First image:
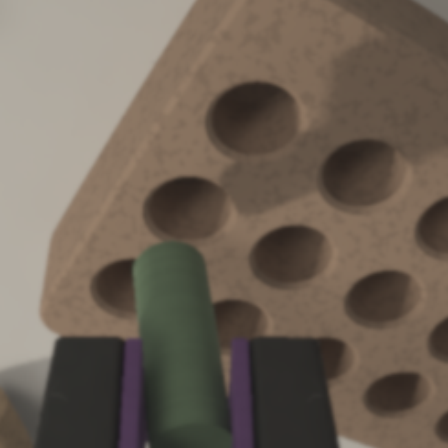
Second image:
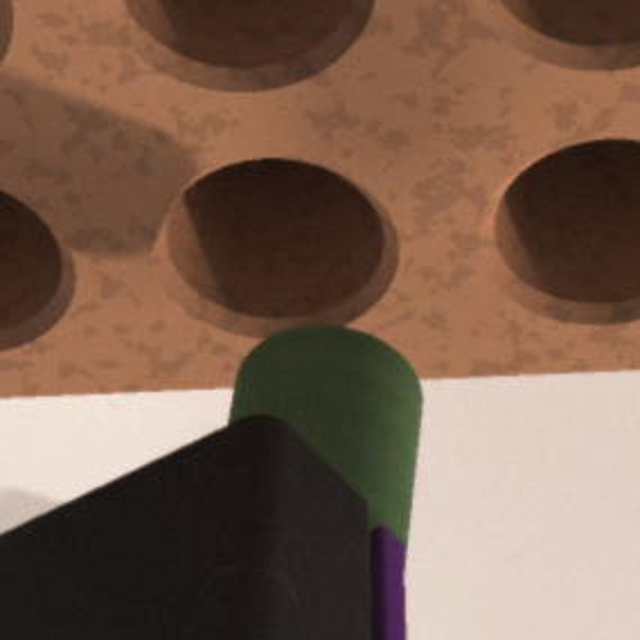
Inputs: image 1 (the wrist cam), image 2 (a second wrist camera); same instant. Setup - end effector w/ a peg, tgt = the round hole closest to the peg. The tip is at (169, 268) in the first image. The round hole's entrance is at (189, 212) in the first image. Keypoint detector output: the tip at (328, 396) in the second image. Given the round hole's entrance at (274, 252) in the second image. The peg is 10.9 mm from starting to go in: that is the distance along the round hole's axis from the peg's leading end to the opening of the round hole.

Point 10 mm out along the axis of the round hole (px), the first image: (190, 254)
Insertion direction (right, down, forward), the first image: [0.02, -0.78, 0.62]
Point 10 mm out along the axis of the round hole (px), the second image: (267, 369)
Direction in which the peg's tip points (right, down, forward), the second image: [0.13, -0.77, 0.63]
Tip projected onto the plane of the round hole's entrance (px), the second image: (332, 268)
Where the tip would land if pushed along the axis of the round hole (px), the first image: (170, 223)
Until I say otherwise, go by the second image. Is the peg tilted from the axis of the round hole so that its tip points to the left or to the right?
Right
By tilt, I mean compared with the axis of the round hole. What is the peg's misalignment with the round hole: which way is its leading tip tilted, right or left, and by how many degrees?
Right, 5 degrees
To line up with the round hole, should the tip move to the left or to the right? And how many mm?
Left, 4 mm
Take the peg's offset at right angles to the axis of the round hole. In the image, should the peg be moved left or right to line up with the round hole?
Left
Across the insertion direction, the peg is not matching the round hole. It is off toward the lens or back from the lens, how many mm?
Back from the lens, 1 mm.
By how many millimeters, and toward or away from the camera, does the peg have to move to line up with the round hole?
1 mm toward the camera.
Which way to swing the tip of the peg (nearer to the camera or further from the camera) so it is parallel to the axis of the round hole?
Nearer
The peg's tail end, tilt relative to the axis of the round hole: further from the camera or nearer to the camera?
Nearer
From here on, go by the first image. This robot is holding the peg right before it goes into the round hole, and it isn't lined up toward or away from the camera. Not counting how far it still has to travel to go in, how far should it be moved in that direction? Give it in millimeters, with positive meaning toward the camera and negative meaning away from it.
+2 mm
